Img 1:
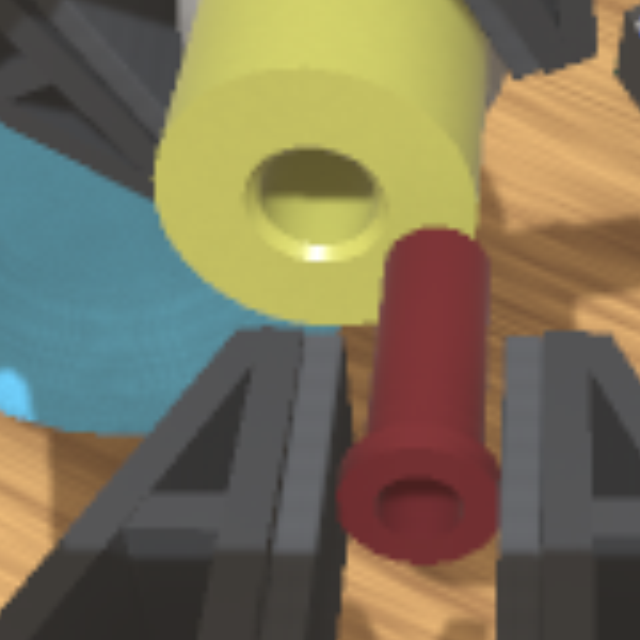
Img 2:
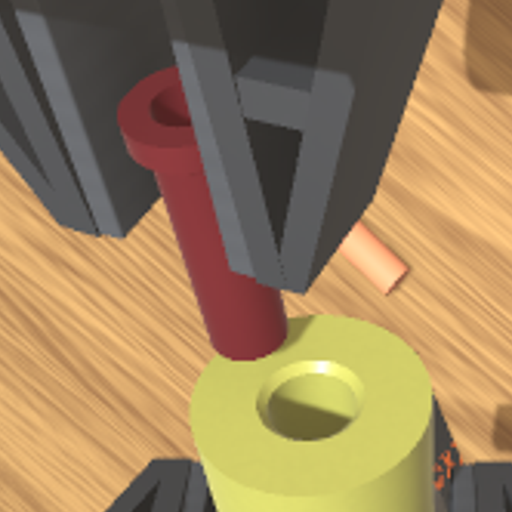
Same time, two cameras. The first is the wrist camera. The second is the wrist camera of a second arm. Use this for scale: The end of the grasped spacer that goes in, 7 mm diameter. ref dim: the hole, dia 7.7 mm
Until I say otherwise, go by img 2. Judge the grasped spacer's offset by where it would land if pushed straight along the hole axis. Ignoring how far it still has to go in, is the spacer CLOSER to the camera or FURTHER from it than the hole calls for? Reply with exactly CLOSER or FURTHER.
FURTHER

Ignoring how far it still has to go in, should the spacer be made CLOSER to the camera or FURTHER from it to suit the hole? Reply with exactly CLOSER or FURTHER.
CLOSER

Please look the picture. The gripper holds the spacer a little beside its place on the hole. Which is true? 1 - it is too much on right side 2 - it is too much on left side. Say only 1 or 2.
2

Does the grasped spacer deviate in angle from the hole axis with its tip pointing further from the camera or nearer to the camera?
Further

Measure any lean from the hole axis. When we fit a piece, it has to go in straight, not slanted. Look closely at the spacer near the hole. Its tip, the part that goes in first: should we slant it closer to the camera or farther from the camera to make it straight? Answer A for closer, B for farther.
A
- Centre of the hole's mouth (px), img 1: (316, 206)
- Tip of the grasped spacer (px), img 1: (437, 270)
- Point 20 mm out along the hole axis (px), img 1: (277, 431)
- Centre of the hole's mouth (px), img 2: (310, 399)
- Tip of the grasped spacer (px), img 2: (249, 331)
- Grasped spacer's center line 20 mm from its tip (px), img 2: (190, 123)
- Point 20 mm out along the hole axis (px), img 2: (277, 194)
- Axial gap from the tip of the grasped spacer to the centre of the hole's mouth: 2 mm
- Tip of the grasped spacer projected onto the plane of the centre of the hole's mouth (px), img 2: (252, 346)
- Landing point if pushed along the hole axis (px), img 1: (439, 252)
